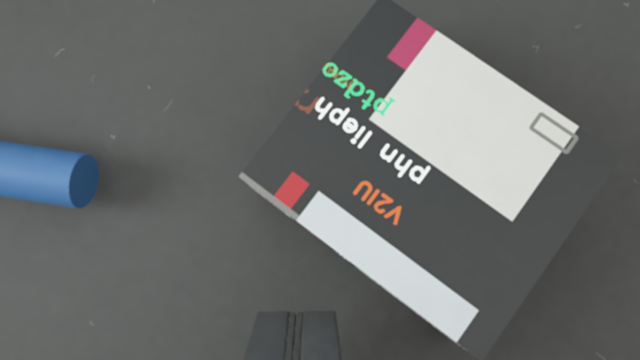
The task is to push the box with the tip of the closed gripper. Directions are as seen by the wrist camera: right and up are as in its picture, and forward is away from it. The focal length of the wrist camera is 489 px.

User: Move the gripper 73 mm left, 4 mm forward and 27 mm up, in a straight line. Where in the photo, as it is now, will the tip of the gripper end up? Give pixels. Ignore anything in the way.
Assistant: (28, 235)

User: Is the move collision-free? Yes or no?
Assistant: Yes

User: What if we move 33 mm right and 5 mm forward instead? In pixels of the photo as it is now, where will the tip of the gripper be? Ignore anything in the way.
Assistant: (420, 335)
